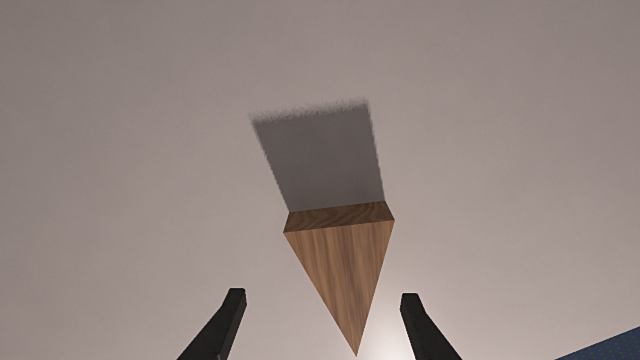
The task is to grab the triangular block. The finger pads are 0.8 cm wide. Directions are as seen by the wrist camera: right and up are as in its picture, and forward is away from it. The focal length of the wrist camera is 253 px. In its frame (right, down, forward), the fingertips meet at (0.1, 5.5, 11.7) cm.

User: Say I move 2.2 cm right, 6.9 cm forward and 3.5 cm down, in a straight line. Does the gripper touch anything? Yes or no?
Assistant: No

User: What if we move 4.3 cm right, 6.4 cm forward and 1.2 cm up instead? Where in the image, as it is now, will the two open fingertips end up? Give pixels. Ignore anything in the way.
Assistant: (332, 239) and (432, 241)

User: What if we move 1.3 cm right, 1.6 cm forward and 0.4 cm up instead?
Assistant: (279, 275) and (414, 279)

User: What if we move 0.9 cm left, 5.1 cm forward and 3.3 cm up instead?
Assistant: (254, 212) and (361, 214)

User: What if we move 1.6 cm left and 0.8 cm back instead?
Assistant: (203, 305) and (367, 310)

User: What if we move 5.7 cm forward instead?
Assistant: (270, 258) and (373, 261)

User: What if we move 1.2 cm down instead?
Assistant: (246, 322) and (400, 326)
